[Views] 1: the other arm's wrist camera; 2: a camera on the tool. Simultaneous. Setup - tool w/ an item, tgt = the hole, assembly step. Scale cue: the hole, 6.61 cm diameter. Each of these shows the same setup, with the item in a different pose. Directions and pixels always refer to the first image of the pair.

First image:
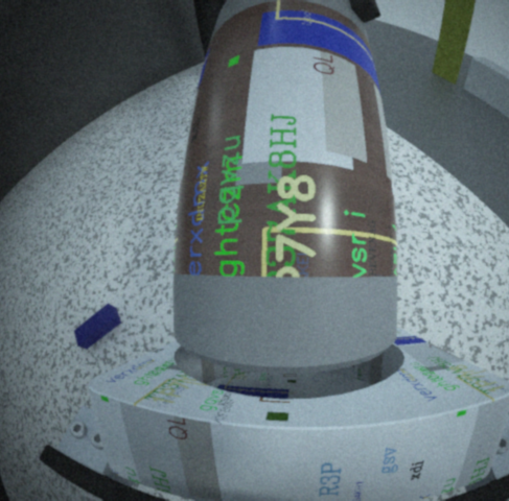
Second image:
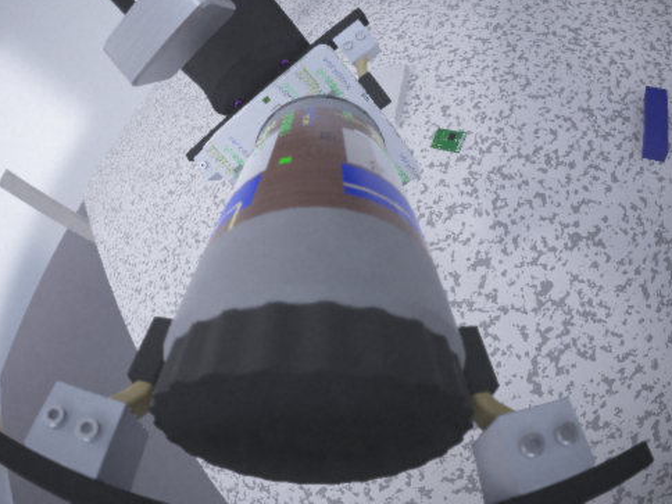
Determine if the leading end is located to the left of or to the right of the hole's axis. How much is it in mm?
Left, 1.2 mm
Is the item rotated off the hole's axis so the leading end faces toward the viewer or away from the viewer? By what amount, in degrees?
0°
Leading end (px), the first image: (285, 338)
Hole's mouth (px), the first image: (289, 350)
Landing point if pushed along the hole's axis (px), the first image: (285, 351)

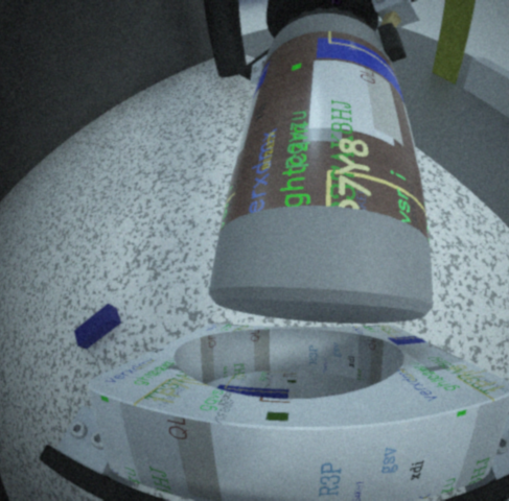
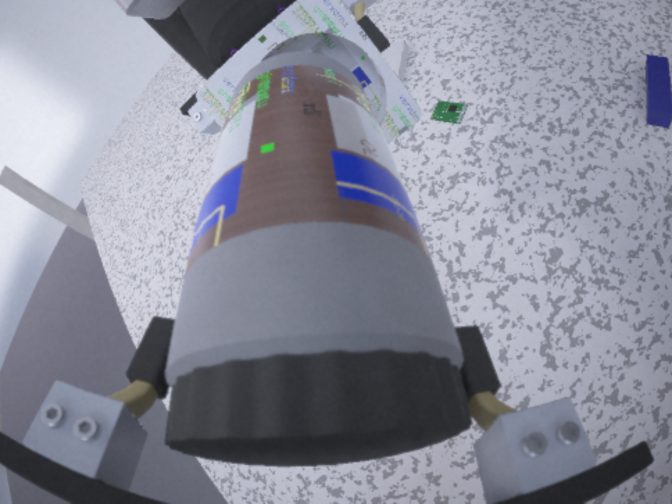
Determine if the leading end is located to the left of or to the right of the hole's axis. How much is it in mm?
Right, 8.6 mm
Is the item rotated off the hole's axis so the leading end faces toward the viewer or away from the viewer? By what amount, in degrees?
Toward, 13°
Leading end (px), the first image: (319, 316)
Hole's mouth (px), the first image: (289, 350)
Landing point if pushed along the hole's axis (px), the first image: (318, 352)
